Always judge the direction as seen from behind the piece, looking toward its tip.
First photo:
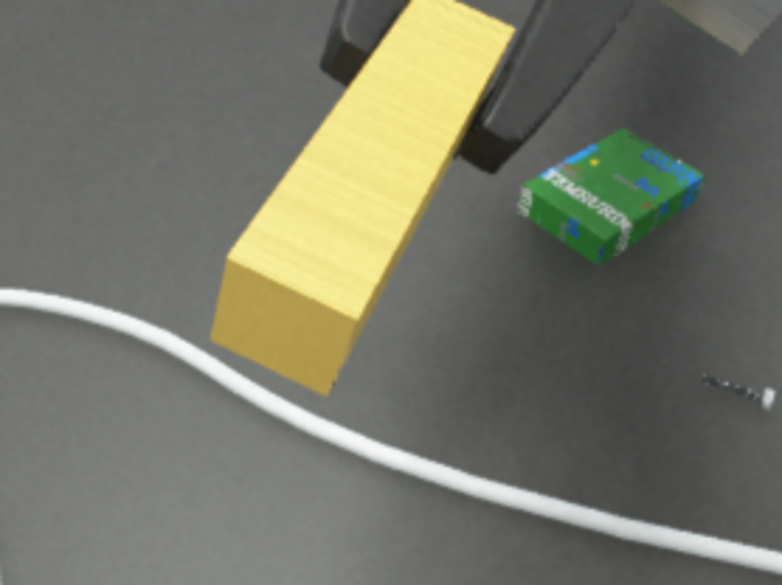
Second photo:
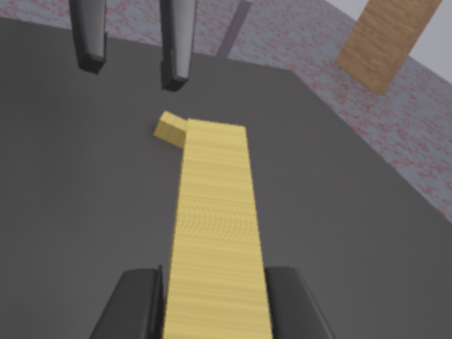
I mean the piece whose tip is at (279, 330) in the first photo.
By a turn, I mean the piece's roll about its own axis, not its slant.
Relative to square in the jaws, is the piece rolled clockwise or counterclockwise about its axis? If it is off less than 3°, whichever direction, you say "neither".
clockwise
